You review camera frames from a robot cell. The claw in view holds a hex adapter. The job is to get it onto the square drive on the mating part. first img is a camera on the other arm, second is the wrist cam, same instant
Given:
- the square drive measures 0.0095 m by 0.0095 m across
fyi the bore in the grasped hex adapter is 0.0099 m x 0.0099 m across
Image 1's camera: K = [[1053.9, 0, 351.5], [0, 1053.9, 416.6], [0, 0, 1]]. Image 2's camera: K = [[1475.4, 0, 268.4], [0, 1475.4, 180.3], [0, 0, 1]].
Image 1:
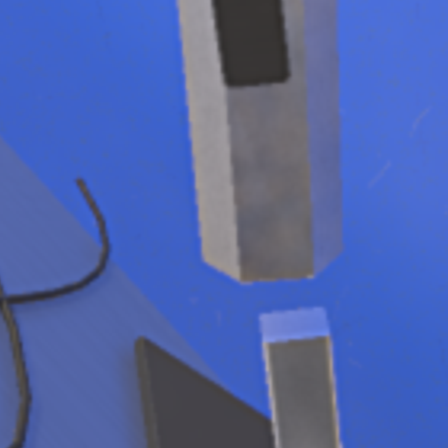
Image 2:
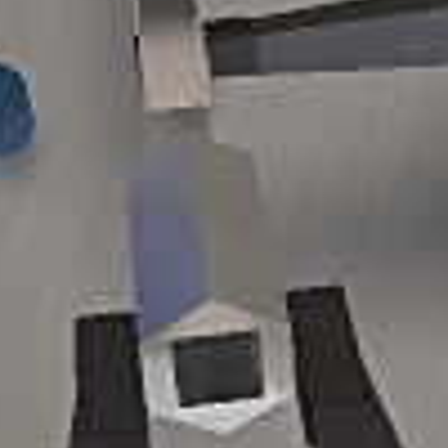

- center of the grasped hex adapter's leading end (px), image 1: (273, 257)
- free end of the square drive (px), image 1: (294, 324)
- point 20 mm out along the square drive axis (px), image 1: (279, 188)
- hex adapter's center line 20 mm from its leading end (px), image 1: (264, 110)
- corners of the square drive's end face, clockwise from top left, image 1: (259, 314), (324, 306), (331, 334), (262, 343)
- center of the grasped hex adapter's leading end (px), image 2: (191, 191)
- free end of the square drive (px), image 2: (184, 136)
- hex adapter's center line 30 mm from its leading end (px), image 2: (212, 332)
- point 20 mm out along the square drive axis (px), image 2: (197, 224)
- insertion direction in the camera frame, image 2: [-0.13, -0.57, 0.81]
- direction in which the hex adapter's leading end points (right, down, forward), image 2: [-0.12, -0.53, 0.84]
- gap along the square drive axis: 10 mm
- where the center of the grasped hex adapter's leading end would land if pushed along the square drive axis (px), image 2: (185, 147)
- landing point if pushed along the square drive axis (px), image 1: (281, 325)
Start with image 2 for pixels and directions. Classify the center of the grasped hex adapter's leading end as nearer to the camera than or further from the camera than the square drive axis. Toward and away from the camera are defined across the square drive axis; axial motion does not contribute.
further
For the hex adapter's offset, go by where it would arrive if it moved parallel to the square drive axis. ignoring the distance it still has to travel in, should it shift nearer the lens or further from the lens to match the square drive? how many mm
nearer the lens, 2 mm
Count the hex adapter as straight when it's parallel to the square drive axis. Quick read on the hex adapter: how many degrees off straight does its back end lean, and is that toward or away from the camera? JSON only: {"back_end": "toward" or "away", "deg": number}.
{"back_end": "toward", "deg": 3.0}
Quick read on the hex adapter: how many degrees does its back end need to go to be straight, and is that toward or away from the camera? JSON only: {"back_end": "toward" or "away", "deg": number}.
{"back_end": "away", "deg": 3.0}
